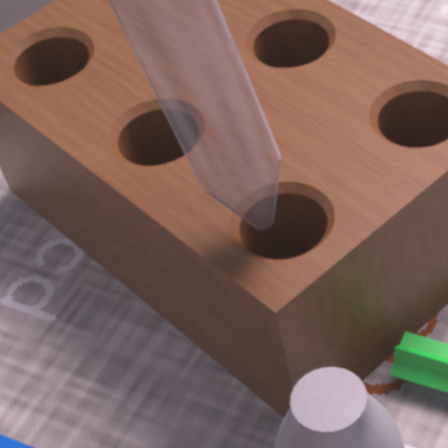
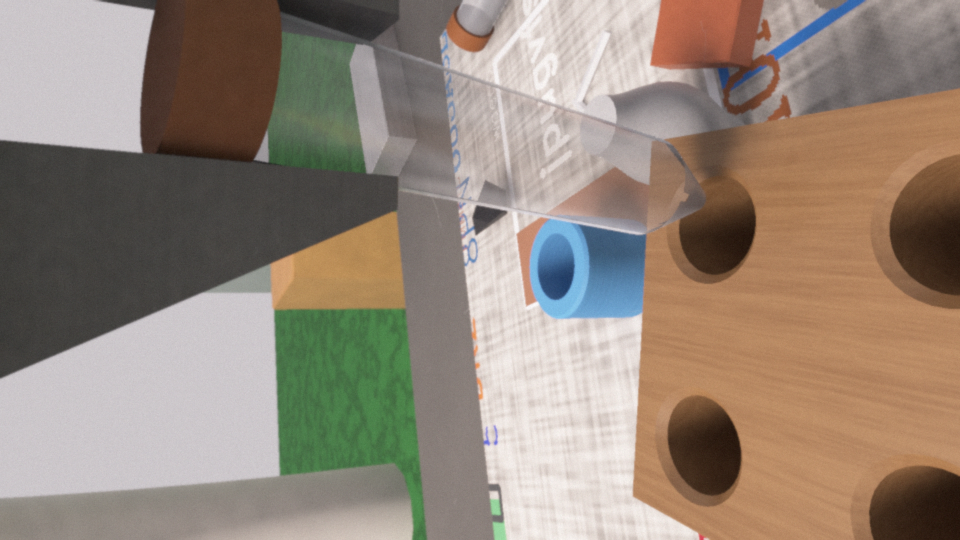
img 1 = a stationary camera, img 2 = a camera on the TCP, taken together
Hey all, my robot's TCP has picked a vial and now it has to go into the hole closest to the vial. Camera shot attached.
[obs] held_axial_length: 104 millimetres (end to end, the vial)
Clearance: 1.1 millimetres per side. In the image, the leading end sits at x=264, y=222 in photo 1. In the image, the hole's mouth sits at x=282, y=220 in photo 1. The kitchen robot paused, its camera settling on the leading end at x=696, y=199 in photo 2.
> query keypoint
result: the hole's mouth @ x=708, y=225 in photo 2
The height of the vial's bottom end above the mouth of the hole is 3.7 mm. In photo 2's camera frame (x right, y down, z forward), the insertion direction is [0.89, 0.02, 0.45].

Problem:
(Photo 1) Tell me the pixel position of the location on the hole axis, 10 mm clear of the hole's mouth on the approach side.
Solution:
x=276, y=190
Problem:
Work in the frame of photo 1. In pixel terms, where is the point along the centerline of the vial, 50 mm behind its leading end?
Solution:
x=185, y=48
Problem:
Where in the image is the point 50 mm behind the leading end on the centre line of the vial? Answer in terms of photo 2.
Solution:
x=515, y=153
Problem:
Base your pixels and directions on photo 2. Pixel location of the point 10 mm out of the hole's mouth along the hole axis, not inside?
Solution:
x=672, y=222
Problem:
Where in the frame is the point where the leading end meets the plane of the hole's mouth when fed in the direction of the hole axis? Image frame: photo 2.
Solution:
x=709, y=200
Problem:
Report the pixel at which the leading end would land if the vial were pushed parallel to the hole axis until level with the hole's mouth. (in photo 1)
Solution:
x=266, y=232
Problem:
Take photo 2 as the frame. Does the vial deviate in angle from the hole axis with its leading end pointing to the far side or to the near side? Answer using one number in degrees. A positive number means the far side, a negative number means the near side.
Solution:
9.4
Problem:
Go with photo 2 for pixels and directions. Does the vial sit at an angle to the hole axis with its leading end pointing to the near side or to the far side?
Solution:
far side
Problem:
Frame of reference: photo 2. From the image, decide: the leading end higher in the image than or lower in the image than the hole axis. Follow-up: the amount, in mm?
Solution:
higher, 5 mm
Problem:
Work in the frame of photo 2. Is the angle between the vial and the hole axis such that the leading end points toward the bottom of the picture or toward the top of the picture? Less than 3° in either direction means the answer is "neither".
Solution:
down
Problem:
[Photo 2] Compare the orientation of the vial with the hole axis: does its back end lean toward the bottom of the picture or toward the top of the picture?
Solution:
up
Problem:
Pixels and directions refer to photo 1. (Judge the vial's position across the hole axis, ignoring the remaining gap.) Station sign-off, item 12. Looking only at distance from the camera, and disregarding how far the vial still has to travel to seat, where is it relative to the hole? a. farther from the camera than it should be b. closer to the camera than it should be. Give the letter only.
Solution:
b
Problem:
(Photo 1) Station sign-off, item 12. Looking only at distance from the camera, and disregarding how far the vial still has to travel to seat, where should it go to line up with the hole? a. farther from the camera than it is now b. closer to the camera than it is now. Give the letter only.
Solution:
a
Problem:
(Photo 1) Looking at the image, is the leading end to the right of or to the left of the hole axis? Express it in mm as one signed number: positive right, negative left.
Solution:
-4
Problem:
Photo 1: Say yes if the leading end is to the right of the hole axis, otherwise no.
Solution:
no
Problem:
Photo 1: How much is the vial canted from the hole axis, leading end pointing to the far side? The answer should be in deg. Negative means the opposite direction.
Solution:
-5.5
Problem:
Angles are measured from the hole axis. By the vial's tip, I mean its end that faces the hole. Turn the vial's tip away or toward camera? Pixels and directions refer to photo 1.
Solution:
away
